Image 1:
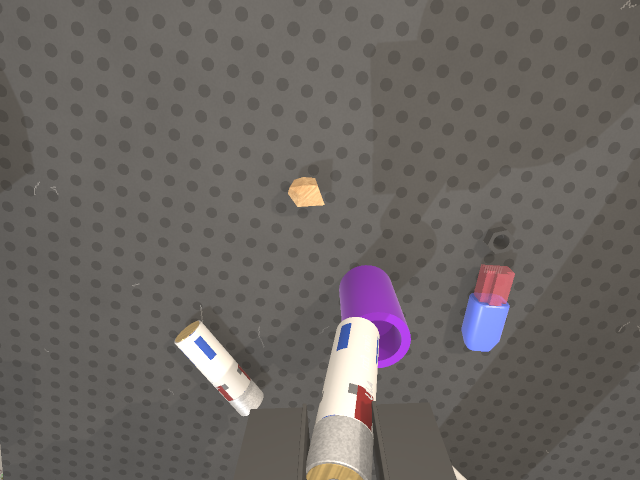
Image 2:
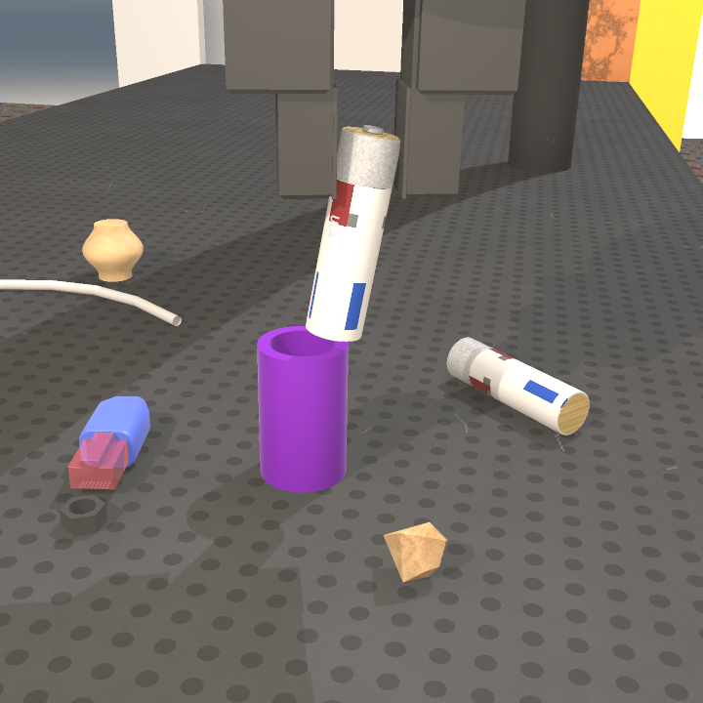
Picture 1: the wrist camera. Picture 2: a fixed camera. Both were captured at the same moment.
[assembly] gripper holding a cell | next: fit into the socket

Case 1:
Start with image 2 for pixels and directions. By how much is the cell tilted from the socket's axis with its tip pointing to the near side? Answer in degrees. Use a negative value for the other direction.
3
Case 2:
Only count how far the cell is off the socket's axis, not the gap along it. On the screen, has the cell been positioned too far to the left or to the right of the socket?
It has been positioned too far to the right.
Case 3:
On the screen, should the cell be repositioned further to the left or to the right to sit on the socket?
It should be repositioned further to the left.
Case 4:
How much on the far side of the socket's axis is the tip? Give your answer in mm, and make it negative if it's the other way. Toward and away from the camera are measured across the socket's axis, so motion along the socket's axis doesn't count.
-6.9
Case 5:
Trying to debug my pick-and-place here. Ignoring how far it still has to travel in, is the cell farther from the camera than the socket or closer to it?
Closer
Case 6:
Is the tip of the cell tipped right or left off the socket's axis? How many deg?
left, 10 deg
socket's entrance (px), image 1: [377, 341]
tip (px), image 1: [357, 334]
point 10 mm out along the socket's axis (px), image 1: [381, 359]
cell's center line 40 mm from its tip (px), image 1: [342, 442]
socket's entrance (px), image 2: [302, 342]
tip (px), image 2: [333, 332]
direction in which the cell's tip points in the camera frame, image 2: [-0.19, 0.92, 0.34]
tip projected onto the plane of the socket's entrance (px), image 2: [333, 353]
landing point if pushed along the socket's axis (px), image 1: [356, 324]
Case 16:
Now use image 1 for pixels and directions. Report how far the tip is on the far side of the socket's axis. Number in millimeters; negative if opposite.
-8.5
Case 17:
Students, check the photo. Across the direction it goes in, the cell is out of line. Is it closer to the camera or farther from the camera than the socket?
Closer
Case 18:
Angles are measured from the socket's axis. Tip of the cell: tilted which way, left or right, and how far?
10° to the right
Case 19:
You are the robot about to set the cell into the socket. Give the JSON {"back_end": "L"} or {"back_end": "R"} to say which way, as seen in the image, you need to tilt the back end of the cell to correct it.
{"back_end": "R"}
